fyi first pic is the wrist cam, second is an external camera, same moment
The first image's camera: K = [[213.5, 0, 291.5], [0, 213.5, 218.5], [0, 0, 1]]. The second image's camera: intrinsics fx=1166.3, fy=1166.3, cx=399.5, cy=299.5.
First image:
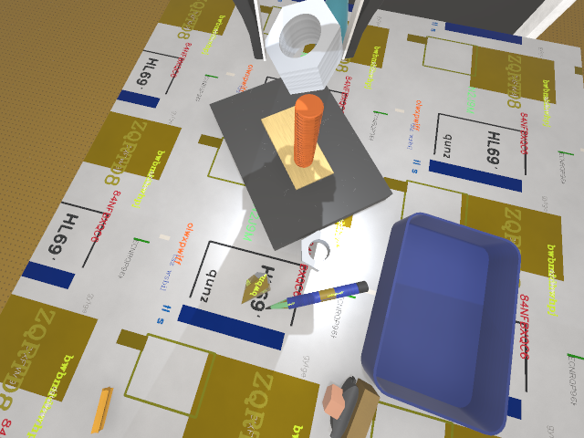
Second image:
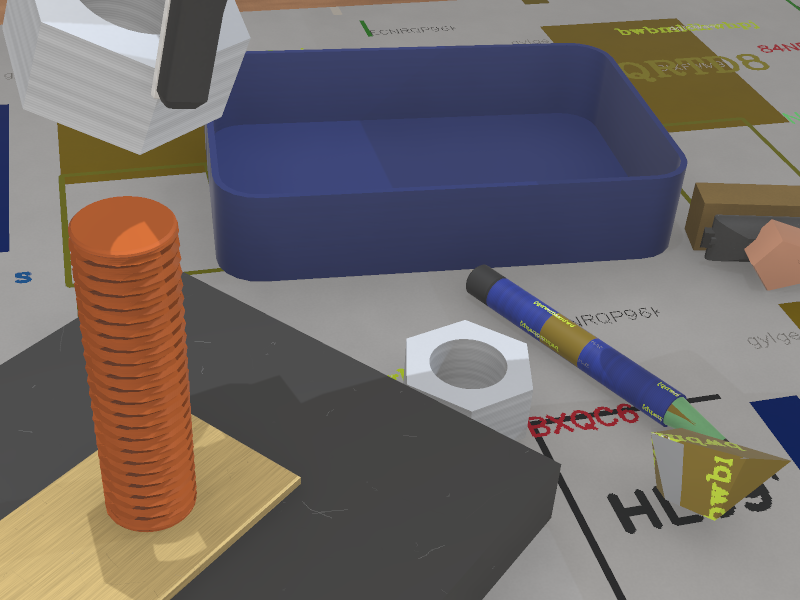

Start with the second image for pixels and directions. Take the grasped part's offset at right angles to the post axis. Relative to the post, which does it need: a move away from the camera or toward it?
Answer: away
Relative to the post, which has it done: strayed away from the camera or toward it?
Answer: toward
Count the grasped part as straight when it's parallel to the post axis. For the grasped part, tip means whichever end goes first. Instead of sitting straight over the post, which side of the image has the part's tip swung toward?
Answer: Left
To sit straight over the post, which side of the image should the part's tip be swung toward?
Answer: Right
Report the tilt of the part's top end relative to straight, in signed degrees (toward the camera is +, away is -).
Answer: +15°
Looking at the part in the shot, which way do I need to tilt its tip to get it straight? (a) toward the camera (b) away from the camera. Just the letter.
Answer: a
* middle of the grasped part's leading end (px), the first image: [308, 62]
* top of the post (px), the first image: [309, 105]
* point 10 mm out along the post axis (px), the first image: [310, 95]
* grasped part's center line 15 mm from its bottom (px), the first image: [302, 43]
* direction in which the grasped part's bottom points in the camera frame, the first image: [0.31, 0.03, 0.95]
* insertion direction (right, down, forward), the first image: [0.00, 0.24, 0.97]
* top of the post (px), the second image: [122, 222]
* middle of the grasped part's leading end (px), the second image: [113, 74]
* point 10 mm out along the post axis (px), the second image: [118, 182]
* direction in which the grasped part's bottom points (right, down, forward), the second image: [-0.38, 0.62, 0.69]
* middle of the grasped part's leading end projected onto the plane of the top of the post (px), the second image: [129, 231]
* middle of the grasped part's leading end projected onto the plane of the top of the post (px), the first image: [304, 105]
